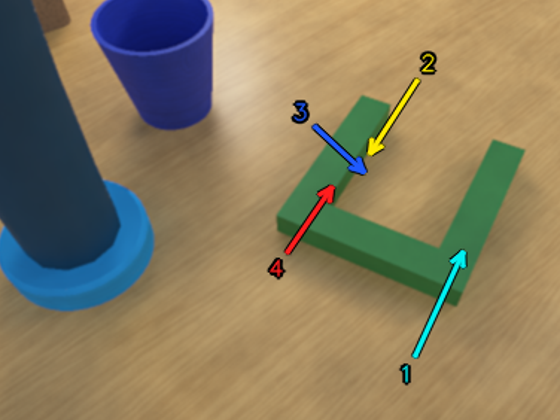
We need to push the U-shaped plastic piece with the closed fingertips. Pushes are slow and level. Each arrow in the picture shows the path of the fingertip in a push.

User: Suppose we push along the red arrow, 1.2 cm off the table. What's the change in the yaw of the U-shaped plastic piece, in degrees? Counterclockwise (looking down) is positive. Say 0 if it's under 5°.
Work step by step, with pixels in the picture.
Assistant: The push goes from (287, 252) to (331, 187).
In the picture, it goes mostly up.
The center of mass is at (397, 202).
The push's line passes left of the center of mass.
Pushing up, left of the center of mass, turns it clockwise.
Answer: -20
